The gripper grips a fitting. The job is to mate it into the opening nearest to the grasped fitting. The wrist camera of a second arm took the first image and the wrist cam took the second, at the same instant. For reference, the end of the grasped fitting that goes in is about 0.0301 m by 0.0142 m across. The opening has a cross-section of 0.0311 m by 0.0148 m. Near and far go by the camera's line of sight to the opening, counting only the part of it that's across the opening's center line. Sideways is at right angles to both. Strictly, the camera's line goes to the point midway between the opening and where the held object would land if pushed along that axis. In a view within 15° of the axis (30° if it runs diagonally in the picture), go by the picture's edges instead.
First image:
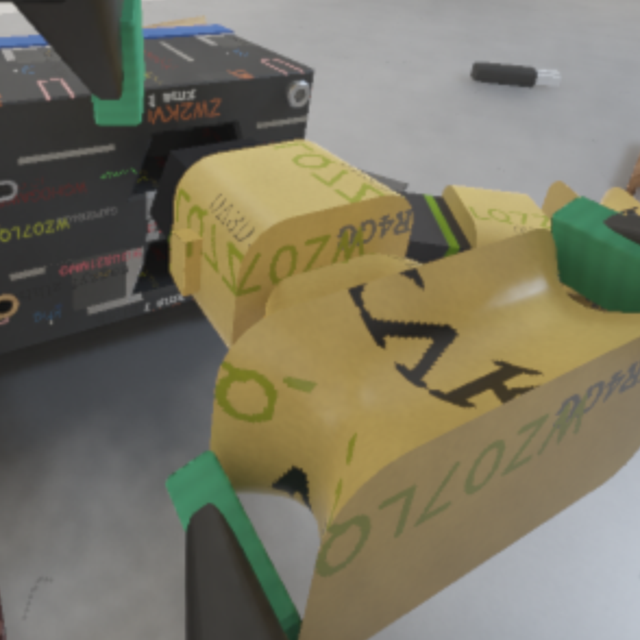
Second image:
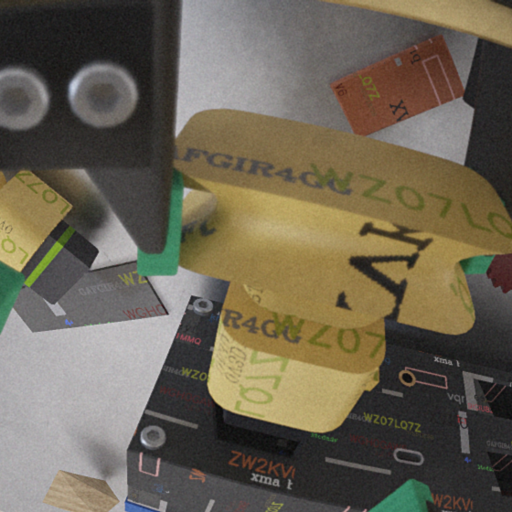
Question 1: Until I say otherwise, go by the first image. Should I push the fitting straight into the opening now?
Yes. It's lined up and straight, so guide it straight in.
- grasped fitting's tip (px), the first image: (208, 171)
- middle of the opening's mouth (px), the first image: (194, 158)
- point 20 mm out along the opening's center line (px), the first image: (237, 200)
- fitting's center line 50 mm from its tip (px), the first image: (372, 325)
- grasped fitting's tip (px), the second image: (266, 411)
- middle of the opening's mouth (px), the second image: (260, 423)
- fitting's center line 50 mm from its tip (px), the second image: (321, 271)
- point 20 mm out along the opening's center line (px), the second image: (278, 384)
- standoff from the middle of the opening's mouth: 7.2 mm
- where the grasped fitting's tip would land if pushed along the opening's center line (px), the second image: (260, 424)
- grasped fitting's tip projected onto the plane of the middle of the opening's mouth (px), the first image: (194, 157)
